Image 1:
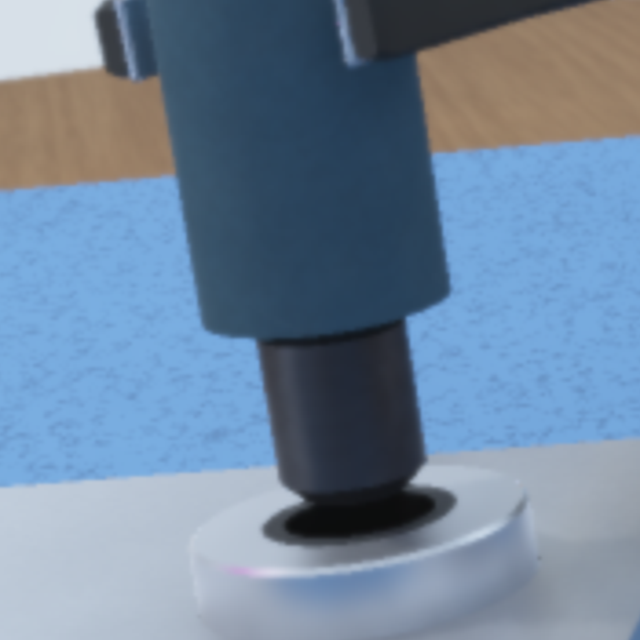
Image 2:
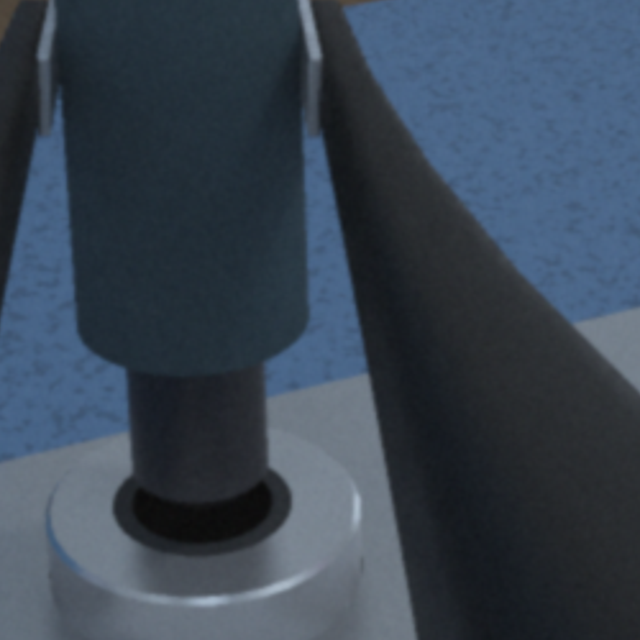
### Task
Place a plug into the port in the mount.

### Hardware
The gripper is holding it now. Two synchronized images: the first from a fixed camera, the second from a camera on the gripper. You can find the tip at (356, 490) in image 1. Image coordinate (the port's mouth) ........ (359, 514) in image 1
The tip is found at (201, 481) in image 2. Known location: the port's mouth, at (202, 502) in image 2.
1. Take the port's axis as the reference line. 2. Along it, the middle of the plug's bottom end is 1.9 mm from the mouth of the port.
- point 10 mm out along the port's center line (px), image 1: (338, 384)
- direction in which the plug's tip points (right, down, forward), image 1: [0.08, 0.96, 0.27]
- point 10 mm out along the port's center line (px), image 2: (196, 386)
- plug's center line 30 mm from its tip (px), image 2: (182, 117)
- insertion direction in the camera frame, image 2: [0.05, 0.97, 0.25]
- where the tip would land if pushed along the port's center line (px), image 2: (202, 502)
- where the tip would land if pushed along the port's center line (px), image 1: (360, 514)
